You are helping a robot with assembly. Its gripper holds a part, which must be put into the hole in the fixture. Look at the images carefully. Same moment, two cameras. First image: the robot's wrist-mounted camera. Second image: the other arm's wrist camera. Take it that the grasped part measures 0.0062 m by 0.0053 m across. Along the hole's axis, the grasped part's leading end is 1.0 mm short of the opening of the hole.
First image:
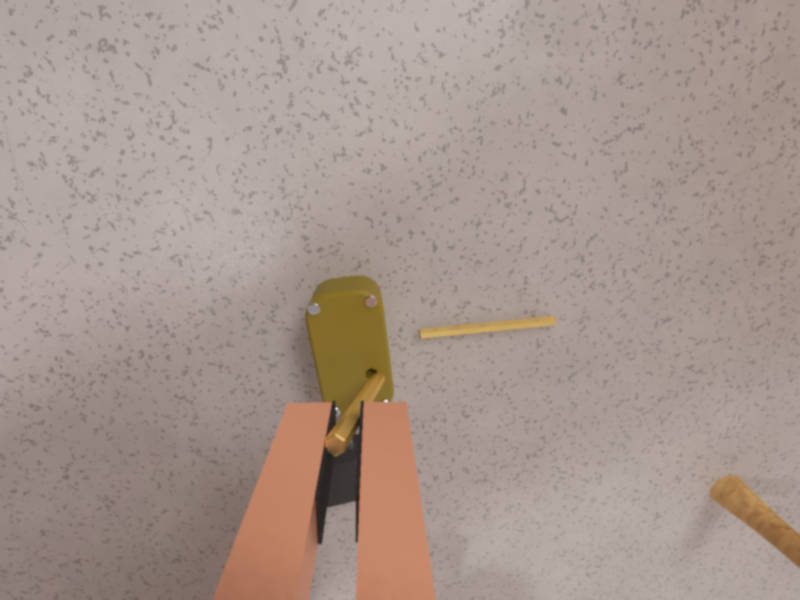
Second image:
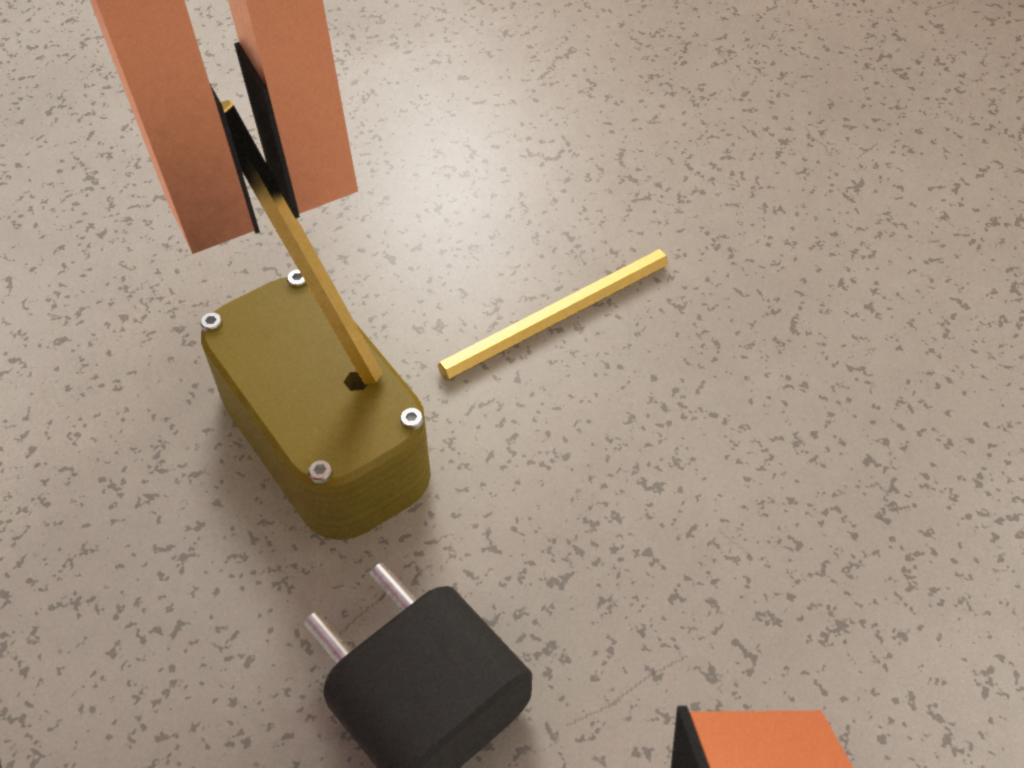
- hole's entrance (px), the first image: [371, 373]
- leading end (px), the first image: [379, 377]
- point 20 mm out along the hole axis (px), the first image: [372, 398]
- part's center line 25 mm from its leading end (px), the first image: [370, 391]
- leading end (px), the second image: [372, 376]
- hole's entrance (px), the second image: [356, 380]
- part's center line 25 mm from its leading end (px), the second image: [330, 302]
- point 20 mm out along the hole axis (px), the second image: [347, 331]
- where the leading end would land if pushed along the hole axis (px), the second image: [373, 379]
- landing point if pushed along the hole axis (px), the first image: [379, 376]

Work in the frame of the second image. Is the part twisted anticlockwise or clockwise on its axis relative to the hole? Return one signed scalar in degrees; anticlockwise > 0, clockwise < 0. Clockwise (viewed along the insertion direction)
-8

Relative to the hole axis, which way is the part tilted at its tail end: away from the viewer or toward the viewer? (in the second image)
away

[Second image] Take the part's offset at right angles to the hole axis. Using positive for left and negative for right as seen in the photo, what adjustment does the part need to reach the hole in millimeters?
+4.1 mm

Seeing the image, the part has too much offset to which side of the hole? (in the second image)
The right

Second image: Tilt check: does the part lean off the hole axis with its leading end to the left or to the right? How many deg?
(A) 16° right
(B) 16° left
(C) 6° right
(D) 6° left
A
